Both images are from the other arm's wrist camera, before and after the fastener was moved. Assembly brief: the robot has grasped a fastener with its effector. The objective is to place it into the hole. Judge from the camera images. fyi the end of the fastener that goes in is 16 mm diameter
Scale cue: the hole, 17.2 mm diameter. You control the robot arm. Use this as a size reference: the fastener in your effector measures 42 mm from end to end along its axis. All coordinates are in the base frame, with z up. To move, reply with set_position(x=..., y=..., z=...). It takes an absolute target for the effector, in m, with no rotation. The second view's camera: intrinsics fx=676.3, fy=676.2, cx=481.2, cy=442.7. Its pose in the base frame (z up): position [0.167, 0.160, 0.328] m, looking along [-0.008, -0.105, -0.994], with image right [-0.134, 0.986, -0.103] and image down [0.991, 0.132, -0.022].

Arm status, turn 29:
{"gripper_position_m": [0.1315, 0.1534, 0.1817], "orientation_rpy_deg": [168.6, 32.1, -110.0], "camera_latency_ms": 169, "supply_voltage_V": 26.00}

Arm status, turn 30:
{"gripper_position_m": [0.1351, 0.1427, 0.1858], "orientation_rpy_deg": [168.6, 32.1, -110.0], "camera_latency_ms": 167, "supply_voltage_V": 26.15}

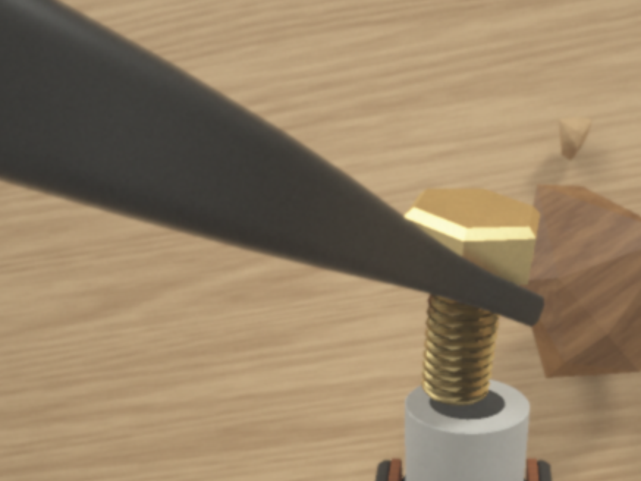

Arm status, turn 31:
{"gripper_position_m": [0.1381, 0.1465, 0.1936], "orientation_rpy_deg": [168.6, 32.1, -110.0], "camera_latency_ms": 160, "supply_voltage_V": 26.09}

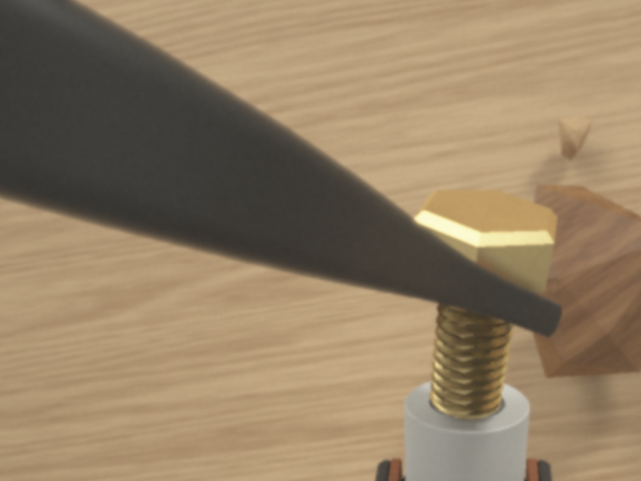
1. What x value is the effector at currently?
0.1381 m
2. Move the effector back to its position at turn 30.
set_position(x=0.1351, y=0.1427, z=0.1858)
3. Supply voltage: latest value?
26.09 V
